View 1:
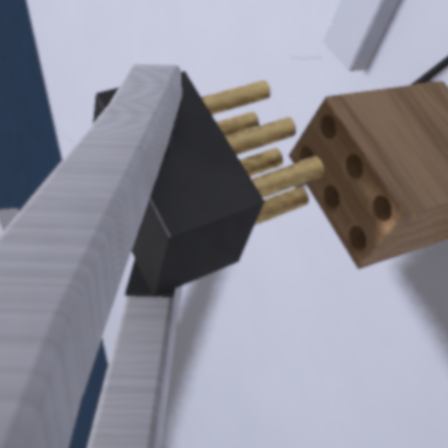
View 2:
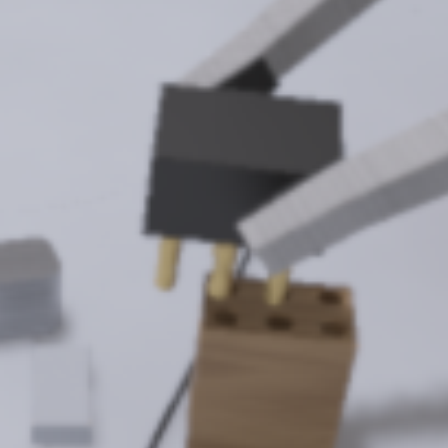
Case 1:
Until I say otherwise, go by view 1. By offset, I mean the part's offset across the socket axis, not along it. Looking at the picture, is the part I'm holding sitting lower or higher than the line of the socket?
higher
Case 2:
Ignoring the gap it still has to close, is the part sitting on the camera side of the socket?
No
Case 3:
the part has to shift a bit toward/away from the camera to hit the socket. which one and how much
toward, 7.6 mm
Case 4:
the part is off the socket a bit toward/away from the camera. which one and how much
away, 7.6 mm
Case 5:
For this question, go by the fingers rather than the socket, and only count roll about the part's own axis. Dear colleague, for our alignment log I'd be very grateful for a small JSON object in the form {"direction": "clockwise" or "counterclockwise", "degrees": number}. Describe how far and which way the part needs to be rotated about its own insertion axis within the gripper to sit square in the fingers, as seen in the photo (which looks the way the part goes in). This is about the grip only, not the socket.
{"direction": "counterclockwise", "degrees": 23}
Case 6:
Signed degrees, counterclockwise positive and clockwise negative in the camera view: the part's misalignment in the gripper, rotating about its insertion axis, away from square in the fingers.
-23°
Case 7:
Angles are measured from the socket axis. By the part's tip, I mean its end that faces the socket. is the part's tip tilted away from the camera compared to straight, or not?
no
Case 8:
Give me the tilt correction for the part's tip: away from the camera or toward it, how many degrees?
Away from the camera, 8°
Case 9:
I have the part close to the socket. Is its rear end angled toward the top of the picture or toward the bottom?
Bottom
